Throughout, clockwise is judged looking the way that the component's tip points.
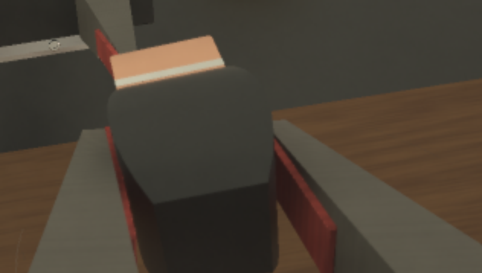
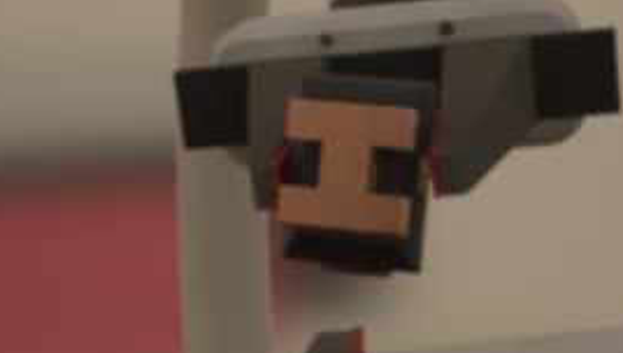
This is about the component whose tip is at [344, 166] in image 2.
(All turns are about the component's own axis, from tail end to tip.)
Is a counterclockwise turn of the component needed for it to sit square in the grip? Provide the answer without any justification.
No
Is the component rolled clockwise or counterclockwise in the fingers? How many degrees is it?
9.9° counterclockwise
